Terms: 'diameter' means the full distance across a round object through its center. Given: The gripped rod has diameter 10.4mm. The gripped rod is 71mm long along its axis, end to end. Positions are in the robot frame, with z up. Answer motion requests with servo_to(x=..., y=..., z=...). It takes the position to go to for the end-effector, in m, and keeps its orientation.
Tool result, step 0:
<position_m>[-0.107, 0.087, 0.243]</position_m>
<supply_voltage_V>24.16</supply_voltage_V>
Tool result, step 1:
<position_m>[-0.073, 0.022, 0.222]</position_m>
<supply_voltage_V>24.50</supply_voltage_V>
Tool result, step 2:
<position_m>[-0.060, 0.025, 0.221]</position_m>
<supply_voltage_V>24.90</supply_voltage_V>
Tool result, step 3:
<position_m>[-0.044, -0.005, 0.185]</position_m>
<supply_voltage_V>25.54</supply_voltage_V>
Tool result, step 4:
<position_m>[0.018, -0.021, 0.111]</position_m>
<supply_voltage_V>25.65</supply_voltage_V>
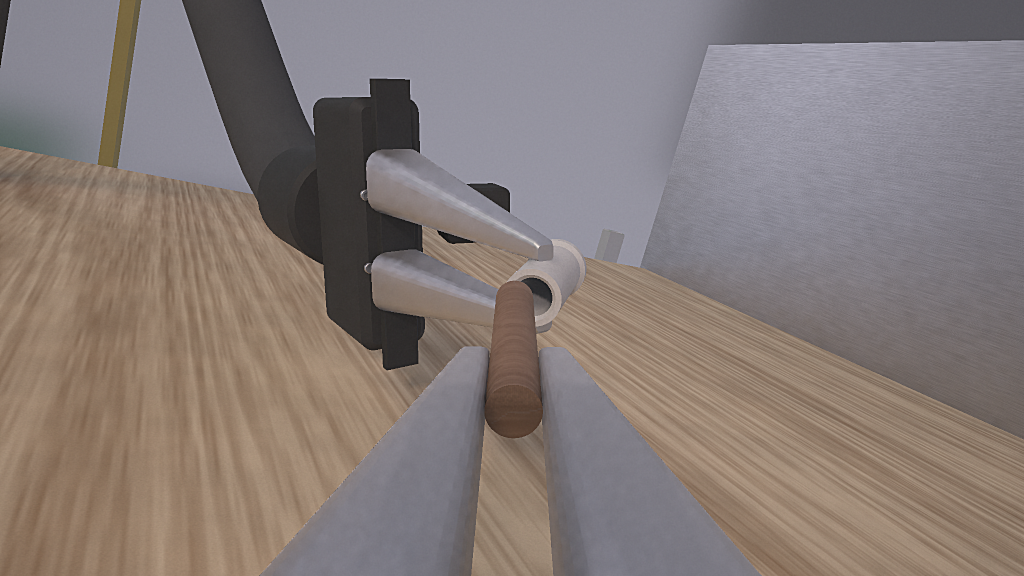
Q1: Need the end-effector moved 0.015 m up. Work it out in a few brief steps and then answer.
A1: Now at [0.018, -0.021, 0.111]
Move by [0.000, 0.000, 0.015]
x: 0.018 + 0.000 = 0.018
y: -0.021 + 0.000 = -0.021
z: 0.111 + 0.015 = 0.126
=> servo_to(x=0.018, y=-0.021, z=0.126)
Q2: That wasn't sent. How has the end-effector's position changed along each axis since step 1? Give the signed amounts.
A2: [0.091, -0.043, -0.111]
